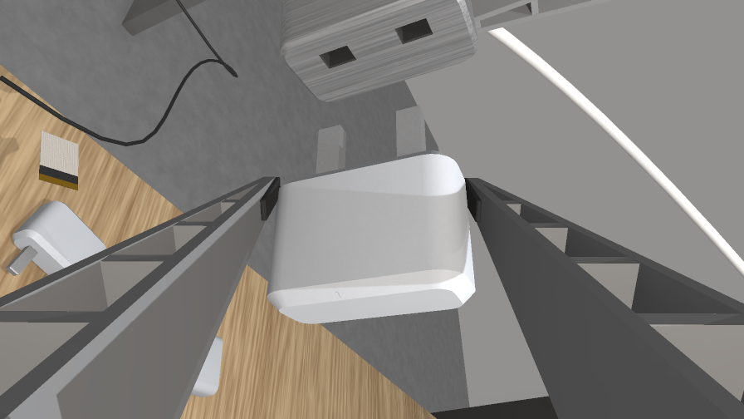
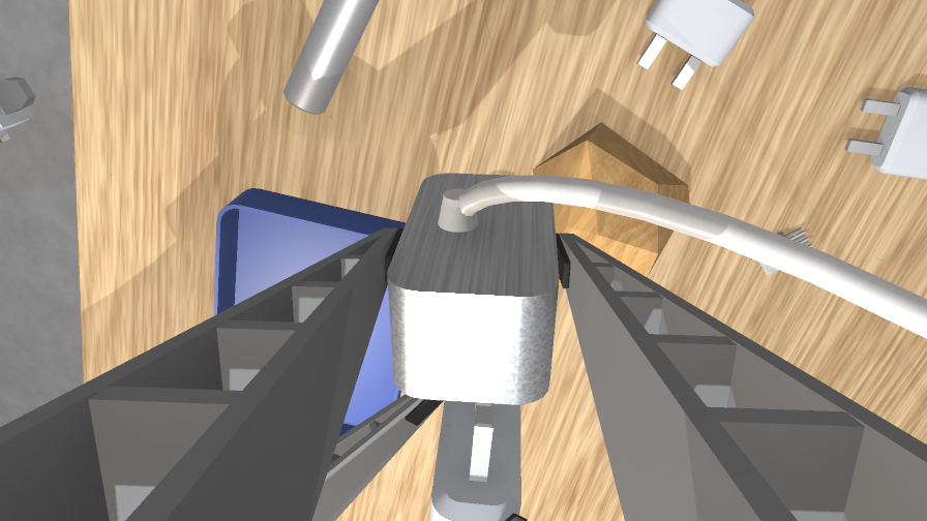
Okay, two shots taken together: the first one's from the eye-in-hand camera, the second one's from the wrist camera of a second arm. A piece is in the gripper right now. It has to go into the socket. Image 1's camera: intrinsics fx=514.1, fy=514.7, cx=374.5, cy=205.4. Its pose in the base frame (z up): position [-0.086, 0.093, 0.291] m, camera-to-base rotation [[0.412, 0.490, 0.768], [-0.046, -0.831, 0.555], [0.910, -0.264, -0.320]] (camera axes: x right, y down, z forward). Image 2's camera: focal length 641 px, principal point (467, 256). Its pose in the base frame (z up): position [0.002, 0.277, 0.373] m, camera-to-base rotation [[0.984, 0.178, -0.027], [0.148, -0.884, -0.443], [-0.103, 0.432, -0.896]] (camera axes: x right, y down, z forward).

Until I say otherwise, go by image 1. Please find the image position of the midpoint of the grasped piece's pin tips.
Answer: (370, 120)
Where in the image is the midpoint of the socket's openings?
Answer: (374, 44)
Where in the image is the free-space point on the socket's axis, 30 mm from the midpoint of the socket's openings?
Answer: (381, 140)
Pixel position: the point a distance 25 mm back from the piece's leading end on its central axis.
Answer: (369, 204)
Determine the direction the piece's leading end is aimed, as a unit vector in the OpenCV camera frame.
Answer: [0.00, -0.88, 0.47]
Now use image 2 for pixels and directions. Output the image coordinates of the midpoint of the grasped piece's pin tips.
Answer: (486, 380)
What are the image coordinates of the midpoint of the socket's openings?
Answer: (458, 323)
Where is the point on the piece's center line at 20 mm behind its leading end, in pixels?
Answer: (480, 441)
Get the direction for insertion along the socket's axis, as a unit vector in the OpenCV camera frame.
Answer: [0.01, -0.88, -0.48]
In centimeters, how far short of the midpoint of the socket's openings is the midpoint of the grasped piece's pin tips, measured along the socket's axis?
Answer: 1.89 cm
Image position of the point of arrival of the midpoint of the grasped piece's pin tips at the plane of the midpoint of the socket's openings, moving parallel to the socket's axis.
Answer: (488, 312)
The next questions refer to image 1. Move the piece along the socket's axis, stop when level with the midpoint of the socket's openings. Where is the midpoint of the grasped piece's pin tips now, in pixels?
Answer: (366, 64)
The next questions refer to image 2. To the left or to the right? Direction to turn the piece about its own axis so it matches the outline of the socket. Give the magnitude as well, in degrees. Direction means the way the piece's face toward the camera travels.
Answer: left, 1°
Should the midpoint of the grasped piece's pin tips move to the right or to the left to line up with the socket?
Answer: left
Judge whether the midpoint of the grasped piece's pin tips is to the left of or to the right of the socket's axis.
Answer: right
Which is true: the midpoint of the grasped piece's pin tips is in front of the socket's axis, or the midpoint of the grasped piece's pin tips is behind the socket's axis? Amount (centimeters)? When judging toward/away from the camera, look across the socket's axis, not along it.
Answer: behind, 0.46 cm
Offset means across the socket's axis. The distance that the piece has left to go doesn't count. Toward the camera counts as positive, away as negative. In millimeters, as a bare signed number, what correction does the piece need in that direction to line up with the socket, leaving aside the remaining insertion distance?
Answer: 4.6
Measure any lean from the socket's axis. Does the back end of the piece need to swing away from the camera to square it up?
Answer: No
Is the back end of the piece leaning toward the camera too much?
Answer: No
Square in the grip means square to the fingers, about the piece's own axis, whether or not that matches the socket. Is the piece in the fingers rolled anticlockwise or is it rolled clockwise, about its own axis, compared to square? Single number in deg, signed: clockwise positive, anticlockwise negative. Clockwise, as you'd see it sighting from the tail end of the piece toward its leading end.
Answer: -22
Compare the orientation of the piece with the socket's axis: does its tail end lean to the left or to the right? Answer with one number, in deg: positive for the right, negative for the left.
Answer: -3
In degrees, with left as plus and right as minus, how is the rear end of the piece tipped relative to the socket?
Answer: +3°
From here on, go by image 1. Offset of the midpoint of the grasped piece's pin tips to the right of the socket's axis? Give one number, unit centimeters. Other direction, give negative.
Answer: -0.25
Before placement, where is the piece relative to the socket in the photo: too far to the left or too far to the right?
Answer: It's too far to the left.
